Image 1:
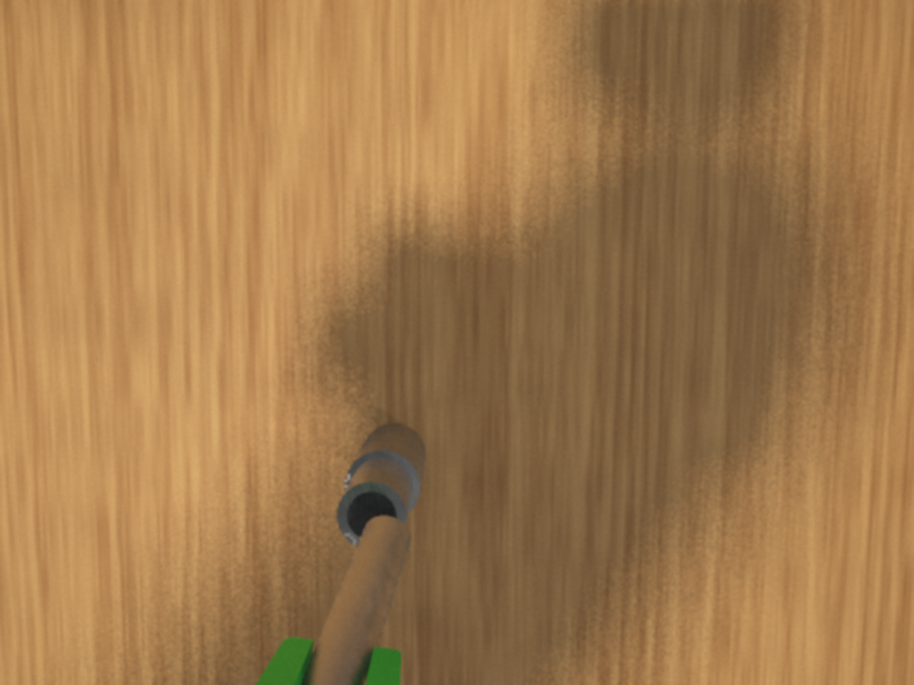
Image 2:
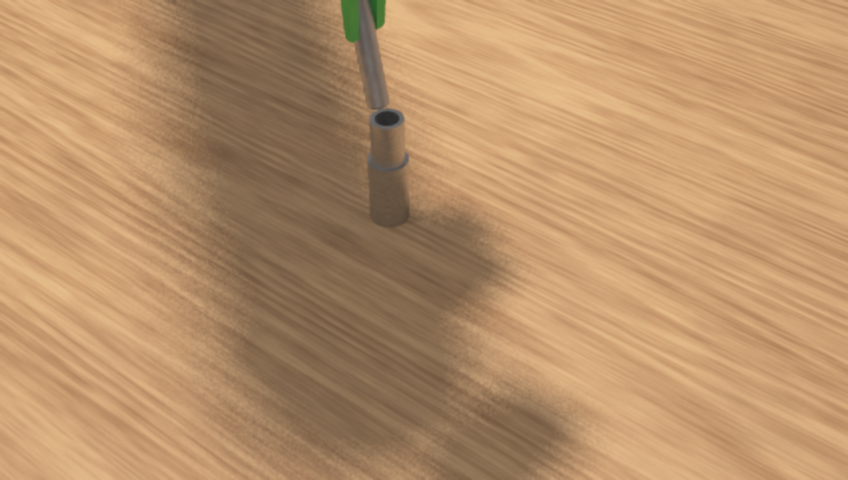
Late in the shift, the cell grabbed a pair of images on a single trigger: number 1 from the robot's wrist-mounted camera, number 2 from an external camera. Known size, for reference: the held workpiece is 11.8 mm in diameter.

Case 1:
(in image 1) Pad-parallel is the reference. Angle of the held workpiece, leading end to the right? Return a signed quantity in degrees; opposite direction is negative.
6
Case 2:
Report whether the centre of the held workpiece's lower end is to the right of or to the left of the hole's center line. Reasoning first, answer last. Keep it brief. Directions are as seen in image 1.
Leading end at (388, 531), hole at (371, 516)
Gap along the axis ≈ 10.3 mm
Pushed straight in, it lands at (392, 518)
Its miss has a component of 20.6 px to the right
Scale that way ≈ 3.87 px/mm
Offset = 20.6 / 3.87 = 5.3 mm
Final answer: Right
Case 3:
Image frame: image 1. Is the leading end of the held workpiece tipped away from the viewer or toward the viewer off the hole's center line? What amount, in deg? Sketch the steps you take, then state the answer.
Leading end at (388, 531)
30 mm back along its center line: (355, 624)
If it were straight, that would be at (374, 582)
The difference has a component of 49.7 px away from the viewer
At about 4.68 px/mm, that's 49.7 / 4.68 = 10.6 mm
Its rear end leans asin(10.6 / 30) = 21° that way, so its leading end points toward the viewer
Final answer: 21° toward
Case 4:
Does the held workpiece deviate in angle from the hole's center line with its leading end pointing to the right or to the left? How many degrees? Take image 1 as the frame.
2° right
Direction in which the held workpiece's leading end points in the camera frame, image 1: [0.15, -0.41, 0.90]
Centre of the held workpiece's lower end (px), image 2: (379, 106)
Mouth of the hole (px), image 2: (386, 118)
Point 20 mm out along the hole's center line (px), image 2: (386, 86)
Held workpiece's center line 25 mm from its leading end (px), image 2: (369, 58)
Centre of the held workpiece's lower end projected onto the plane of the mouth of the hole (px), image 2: (379, 123)
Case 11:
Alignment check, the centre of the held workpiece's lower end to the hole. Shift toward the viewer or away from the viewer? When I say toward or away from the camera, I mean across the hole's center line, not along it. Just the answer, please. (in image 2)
Away
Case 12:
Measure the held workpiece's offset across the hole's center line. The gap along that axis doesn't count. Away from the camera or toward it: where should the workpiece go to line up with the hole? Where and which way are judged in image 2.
Away from it
